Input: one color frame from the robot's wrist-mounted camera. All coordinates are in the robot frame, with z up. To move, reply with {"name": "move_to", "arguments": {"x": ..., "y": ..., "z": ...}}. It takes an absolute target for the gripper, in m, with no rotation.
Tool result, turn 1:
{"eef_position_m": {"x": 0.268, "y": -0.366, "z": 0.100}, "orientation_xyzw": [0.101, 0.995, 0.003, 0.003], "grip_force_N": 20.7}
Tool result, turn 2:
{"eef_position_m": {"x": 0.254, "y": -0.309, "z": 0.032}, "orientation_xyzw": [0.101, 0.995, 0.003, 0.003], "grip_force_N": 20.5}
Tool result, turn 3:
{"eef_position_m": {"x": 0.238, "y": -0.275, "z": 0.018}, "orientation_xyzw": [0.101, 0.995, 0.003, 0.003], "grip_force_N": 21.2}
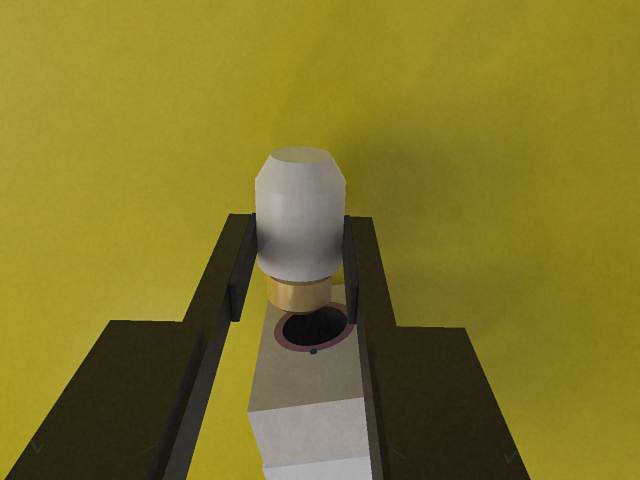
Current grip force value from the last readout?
21.2 N
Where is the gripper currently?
{"x": 0.238, "y": -0.275, "z": 0.018}
